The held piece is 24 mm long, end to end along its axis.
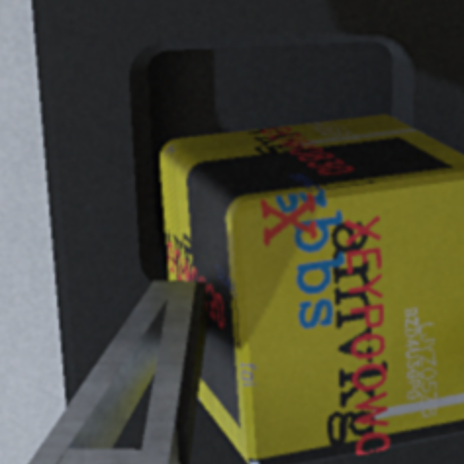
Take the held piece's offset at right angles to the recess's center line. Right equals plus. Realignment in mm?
1 mm
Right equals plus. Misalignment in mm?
-1 mm
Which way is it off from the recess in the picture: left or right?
Left
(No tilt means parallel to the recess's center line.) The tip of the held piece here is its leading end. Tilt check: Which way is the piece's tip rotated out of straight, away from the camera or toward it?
The tip is rotated 10.4° away from the camera.
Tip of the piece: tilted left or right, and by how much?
Left by 13.7°
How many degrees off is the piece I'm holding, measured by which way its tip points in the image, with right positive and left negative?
-13.7°
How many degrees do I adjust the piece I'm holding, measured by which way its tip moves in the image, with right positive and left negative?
13.7°
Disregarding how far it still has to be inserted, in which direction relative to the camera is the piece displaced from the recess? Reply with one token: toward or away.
away
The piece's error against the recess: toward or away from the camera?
Away
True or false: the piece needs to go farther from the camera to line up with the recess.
False
